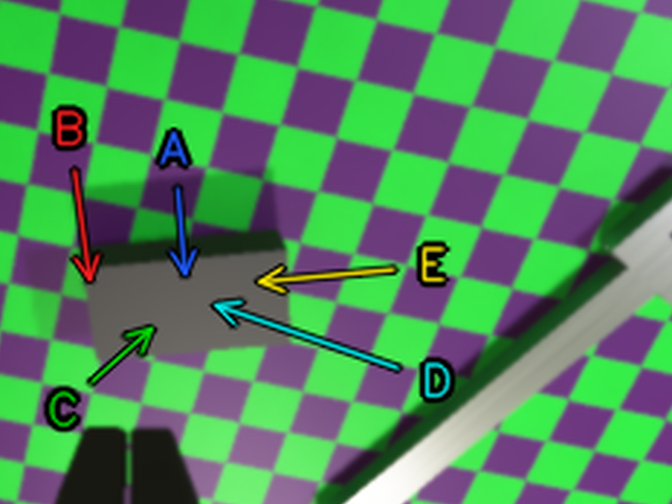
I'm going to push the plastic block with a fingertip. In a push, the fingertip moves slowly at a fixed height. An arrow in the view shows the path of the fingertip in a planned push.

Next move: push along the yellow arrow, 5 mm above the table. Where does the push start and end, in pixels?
From (393, 269) to (260, 281)

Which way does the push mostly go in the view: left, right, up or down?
left

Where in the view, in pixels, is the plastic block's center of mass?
(186, 294)

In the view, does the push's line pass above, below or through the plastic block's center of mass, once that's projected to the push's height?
Through it

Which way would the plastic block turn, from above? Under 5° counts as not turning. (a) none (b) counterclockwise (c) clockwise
a
